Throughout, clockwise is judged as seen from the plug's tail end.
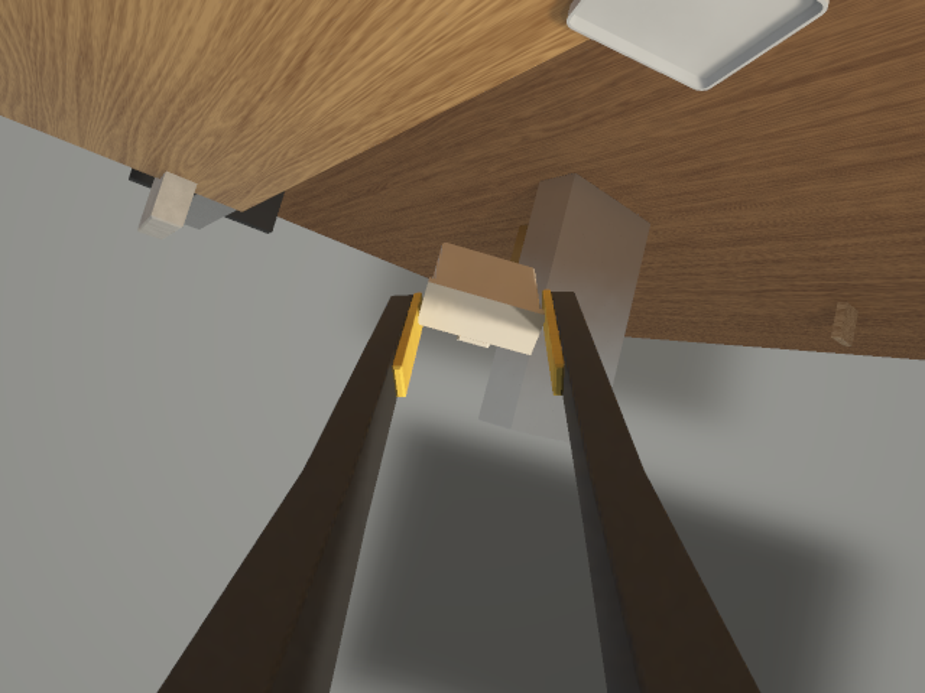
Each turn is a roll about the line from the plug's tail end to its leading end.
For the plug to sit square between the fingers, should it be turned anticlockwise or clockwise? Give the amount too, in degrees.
19° anticlockwise
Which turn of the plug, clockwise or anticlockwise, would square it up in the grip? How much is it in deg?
19° anticlockwise
